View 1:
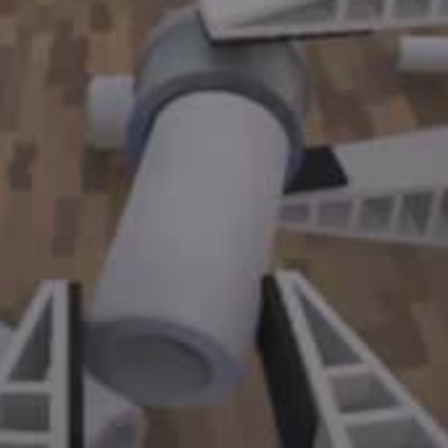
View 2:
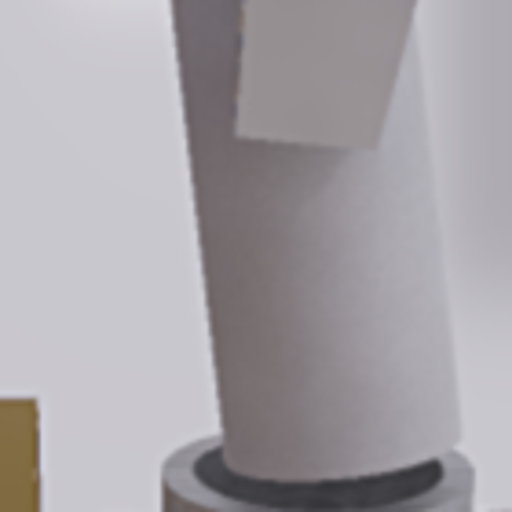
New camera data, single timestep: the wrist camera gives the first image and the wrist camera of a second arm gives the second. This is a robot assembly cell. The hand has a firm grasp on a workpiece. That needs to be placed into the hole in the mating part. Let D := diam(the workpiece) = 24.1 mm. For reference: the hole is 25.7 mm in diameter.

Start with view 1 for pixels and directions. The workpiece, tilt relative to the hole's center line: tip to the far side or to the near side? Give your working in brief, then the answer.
If it were straight, the workpiece would be seen about 36° from end-on
It's seen about 43° from end-on
Its tail end leans 43 - 36 = 7° to the far side, so its tip points to the near side
Answer: Near side

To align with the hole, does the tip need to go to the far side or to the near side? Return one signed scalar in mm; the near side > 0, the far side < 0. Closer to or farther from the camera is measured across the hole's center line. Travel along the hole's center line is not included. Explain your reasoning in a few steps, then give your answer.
View 1: tip at (219, 145), hole at (213, 146)
View 2: tip at (343, 446), hole at (318, 468)
Let g be the gap along the axis, d the offset away from view 1's camera, and s the offset to the right in view 1
s ≈ 1.0 mm
In view 1 it looks -0.4 mm out along the axis: 0.59 g + 0.81 d = -0.4
In view 2 it looks 2.2 mm out along the axis: 0.95 g - 0.02 d - 0.32 s = 2.2
Solving: g = 2.6 mm, d = -2.4 mm
Answer: -2.4

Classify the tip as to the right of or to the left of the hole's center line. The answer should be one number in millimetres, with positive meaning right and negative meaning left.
+1.0

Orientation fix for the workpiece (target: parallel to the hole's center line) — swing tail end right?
Yes
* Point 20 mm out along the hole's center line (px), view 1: (202, 218)
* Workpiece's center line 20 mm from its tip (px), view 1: (198, 228)
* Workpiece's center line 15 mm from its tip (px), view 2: (327, 301)
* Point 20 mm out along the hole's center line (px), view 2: (322, 276)
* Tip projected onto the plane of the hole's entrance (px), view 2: (343, 471)
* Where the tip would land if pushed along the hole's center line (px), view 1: (221, 136)

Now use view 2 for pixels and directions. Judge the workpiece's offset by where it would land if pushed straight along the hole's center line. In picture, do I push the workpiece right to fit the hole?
No

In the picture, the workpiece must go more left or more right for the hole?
More left
